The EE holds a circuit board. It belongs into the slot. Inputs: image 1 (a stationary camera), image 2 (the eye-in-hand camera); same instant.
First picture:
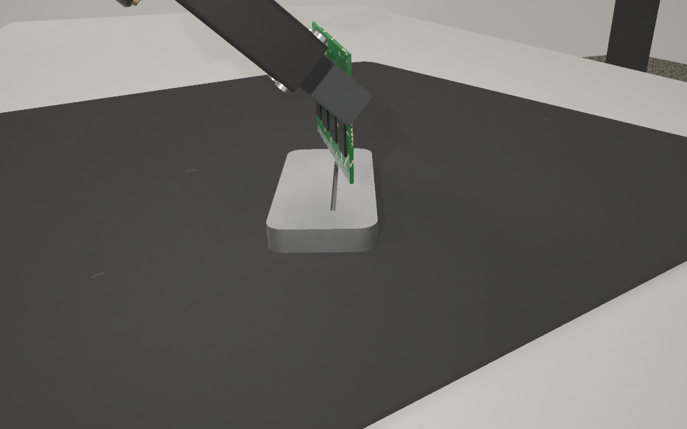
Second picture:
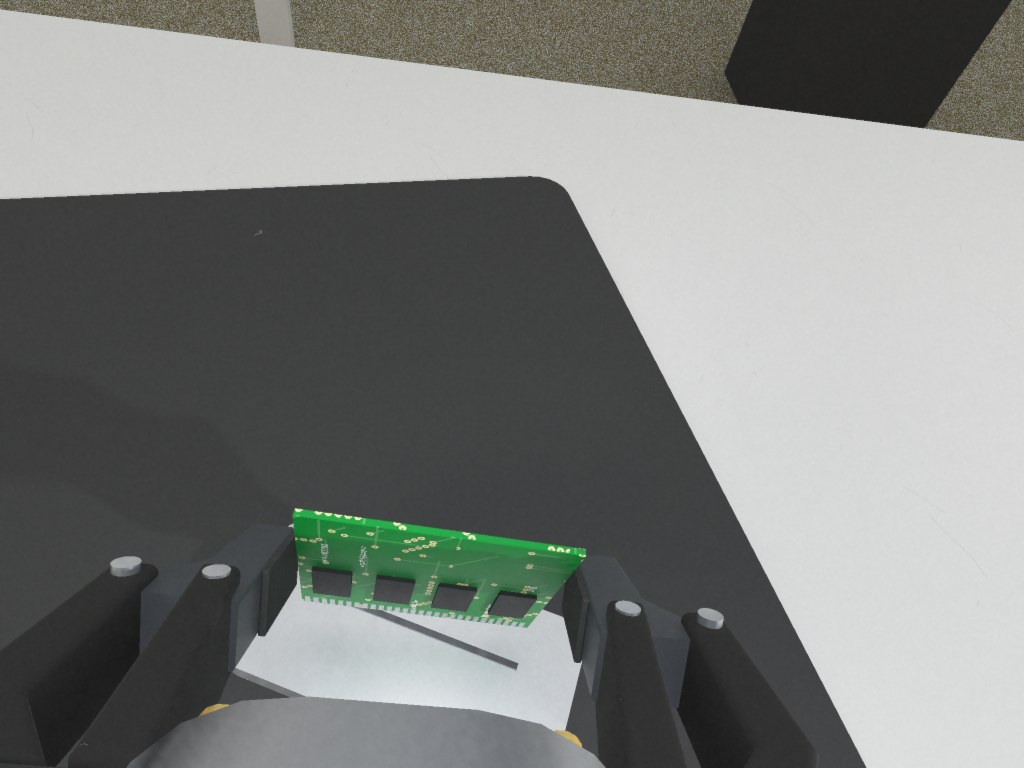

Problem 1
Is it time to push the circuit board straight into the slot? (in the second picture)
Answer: No. Tilt the circuit board's tail end 4.7° left, pivoting on its bottom. Turn it 15.5° clockwise, as seen from its tail end. Then guide it straight in.
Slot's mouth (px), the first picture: (335, 183)
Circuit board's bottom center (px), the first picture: (334, 155)
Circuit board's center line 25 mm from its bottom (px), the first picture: (331, 98)
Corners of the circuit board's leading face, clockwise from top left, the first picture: (318, 132), (321, 131), (353, 182), (349, 183)
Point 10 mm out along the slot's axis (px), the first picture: (334, 161)
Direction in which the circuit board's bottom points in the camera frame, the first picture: [0.03, 0.87, 0.50]
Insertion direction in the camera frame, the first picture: [0.02, 0.91, 0.42]
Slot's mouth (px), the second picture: (416, 627)
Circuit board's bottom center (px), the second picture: (417, 611)
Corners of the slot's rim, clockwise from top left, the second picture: (322, 587), (516, 662), (514, 670), (318, 594)
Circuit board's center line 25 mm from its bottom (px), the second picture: (429, 577)
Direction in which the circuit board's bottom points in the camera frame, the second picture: [-0.22, 0.58, 0.78]
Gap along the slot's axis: 13 mm
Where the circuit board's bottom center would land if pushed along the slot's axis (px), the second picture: (416, 627)
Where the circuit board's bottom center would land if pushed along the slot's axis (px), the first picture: (335, 183)
